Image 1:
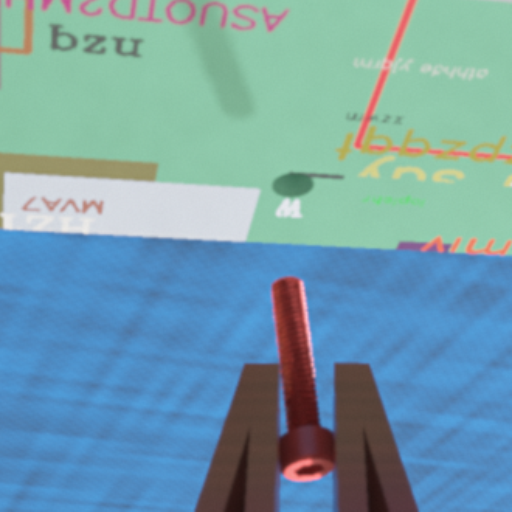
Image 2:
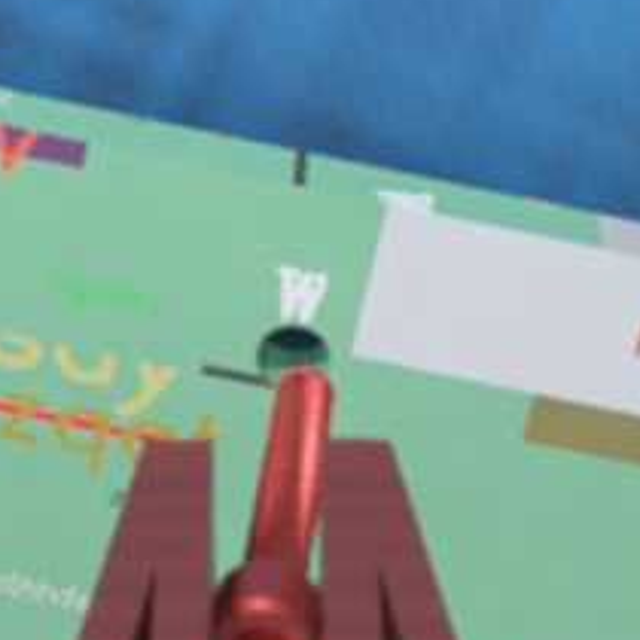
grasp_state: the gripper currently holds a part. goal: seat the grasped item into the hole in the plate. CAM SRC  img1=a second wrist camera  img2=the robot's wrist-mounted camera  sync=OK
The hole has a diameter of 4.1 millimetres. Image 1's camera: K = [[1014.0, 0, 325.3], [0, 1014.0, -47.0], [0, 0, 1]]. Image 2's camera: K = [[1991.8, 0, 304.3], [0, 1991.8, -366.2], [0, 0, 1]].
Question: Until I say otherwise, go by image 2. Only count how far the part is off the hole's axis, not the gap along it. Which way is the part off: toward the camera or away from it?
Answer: Toward the camera, 4 mm.

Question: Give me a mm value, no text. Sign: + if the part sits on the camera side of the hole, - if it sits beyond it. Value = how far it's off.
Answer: 4

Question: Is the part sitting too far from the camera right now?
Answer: No

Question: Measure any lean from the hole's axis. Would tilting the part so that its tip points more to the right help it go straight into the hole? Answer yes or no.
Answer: no

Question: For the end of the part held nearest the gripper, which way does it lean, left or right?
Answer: left

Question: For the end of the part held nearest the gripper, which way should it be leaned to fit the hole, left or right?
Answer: right

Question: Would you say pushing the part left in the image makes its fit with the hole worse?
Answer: No

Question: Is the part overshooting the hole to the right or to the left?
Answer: right

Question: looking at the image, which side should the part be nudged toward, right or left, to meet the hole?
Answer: left
